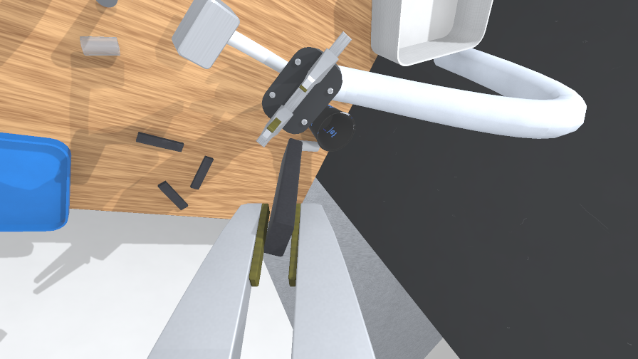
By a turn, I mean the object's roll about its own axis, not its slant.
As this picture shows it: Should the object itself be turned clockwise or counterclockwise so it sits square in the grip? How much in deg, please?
counterclockwise, 19°

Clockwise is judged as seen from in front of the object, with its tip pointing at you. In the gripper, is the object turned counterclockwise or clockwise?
counterclockwise

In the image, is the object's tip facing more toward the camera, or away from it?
away

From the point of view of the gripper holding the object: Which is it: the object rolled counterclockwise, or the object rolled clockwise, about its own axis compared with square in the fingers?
clockwise

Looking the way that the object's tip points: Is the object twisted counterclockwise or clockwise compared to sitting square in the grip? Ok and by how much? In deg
clockwise, 19°
